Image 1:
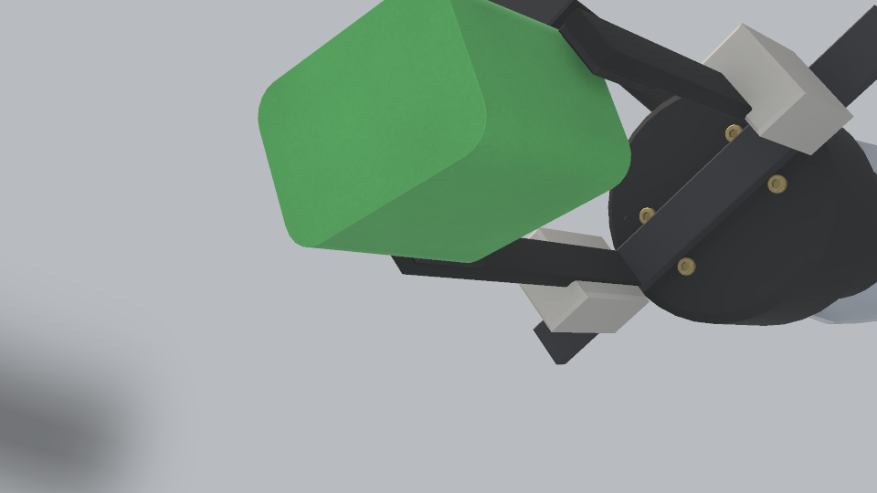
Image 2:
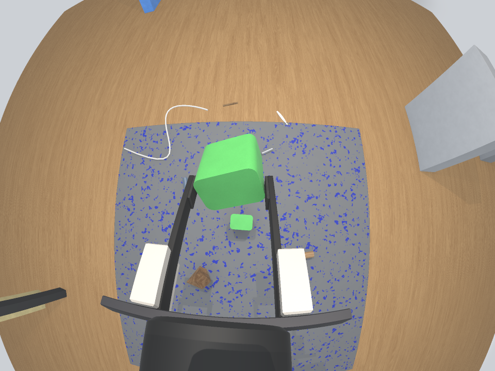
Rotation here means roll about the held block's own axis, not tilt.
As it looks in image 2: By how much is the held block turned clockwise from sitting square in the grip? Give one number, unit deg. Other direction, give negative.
-17
